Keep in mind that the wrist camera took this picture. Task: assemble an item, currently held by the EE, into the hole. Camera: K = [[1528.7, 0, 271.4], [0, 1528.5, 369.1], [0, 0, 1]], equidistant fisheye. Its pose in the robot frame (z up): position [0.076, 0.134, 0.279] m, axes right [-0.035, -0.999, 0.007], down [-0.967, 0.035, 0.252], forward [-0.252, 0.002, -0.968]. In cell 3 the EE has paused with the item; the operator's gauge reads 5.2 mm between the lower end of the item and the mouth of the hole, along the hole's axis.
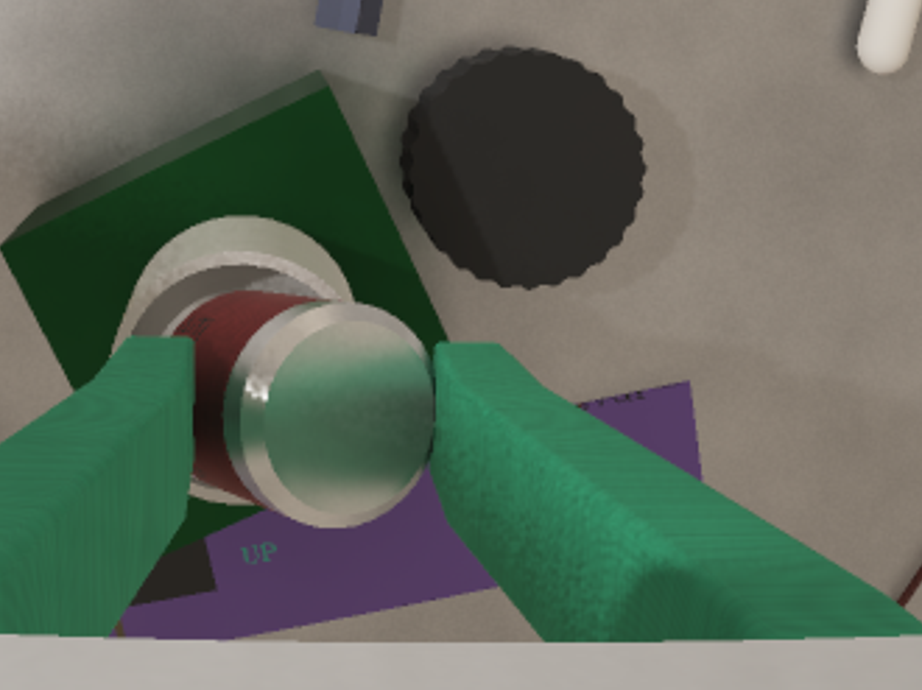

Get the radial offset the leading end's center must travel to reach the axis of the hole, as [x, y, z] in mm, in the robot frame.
[-0.6, -1.0, 0.0]

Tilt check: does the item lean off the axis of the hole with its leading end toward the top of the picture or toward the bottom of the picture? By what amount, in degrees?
Down, 7.5°

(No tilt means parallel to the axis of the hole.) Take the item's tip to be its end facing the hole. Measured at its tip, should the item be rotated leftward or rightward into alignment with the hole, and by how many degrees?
Rightward, 25.3°

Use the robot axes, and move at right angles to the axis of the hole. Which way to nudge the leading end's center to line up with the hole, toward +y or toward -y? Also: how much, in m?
-y, 0.0010 m

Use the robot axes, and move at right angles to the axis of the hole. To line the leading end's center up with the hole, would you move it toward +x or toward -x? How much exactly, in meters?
-x, 0.0006 m

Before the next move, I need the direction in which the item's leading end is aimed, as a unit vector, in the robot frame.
[-0.12, 0.43, -0.89]

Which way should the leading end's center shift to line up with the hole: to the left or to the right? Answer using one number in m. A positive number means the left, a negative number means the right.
-0.0010

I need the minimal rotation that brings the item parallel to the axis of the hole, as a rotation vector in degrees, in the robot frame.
[-26, -7, 0]
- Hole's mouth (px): (239, 380)
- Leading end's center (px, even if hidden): (231, 386)
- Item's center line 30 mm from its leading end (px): (336, 414)
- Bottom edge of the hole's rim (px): (240, 492)
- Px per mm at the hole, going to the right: 7.2
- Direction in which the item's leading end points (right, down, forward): [-0.43, -0.10, 0.90]
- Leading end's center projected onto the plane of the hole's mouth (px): (232, 376)
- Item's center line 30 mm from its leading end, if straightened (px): (227, 454)
